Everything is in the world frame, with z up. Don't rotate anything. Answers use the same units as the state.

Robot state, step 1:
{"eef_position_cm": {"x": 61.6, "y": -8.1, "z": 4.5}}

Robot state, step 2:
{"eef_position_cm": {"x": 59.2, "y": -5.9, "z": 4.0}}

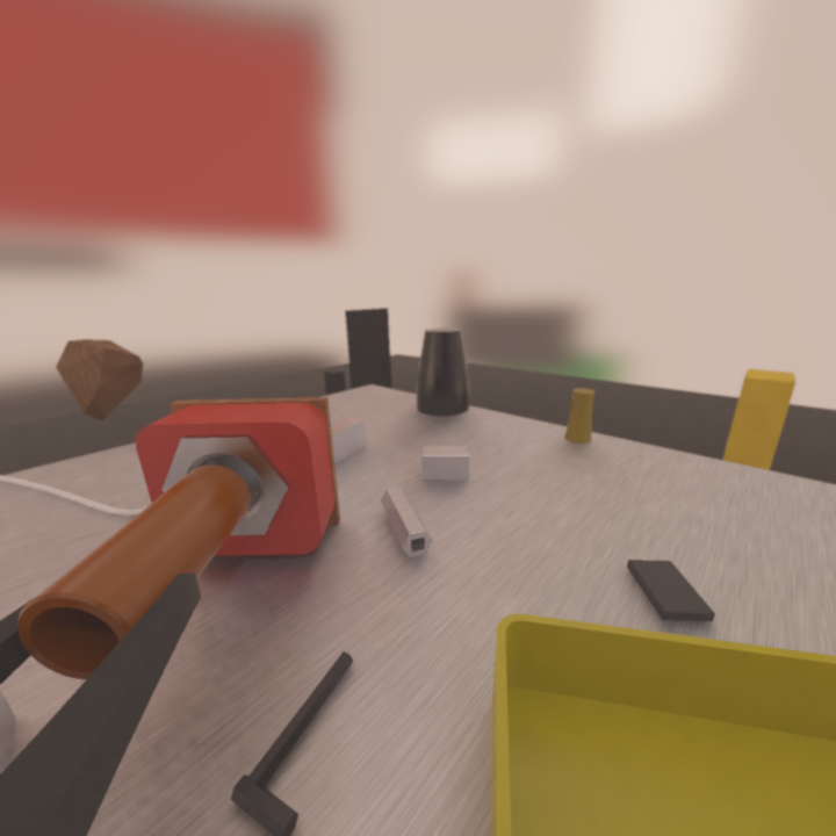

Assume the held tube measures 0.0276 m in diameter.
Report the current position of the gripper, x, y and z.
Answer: {"x": 59.2, "y": -5.9, "z": 4.0}
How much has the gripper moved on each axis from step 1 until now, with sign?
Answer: {"x": -2.4, "y": 2.2, "z": -0.5}
